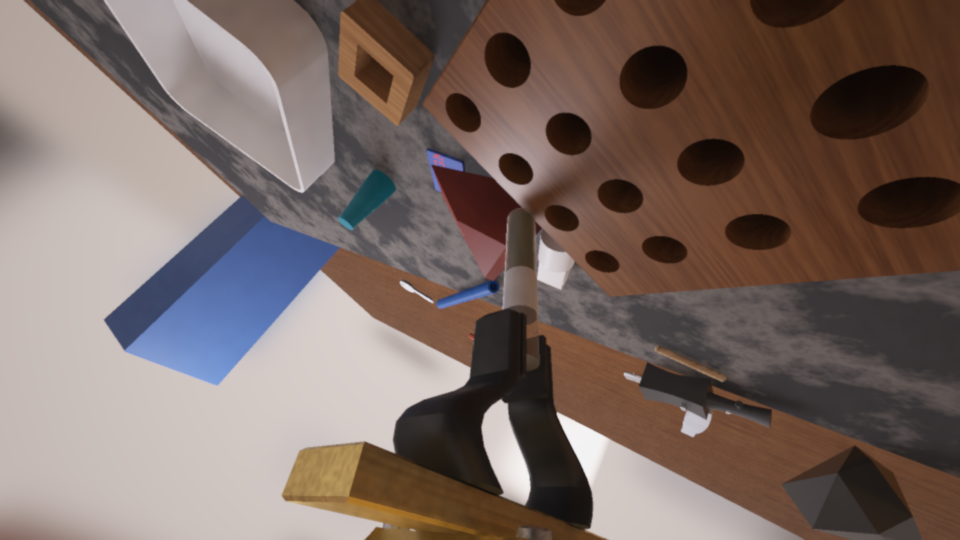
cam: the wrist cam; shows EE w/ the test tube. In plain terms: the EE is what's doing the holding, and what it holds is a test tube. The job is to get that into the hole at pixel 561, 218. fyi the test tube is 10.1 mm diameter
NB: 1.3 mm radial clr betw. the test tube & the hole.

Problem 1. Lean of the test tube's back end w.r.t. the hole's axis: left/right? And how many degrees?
right, 20.9 degrees
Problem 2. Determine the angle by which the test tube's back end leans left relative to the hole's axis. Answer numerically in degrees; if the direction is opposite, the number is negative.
-20.9
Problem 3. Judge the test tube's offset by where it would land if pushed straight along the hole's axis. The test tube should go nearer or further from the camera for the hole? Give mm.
Nearer, 8.2 mm.
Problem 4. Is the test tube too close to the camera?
No.
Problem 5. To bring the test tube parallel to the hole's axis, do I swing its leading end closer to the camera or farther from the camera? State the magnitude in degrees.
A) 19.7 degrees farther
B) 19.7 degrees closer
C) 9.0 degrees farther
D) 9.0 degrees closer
B
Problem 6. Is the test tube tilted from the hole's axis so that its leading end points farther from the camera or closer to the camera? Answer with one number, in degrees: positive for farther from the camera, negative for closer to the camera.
19.7
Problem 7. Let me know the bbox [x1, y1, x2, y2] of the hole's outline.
[544, 204, 579, 231]
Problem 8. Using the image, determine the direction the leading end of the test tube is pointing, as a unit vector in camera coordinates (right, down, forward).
[0.10, -0.75, 0.65]
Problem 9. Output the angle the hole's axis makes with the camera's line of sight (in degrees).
52.0 degrees
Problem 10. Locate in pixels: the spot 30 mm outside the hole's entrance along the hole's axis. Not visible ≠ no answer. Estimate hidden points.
x=522, y=286
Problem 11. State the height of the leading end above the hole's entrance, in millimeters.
2.3 mm
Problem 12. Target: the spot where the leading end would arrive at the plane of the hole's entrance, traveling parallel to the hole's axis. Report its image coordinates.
x=524, y=213
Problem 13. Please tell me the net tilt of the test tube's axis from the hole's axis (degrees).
28.4 degrees
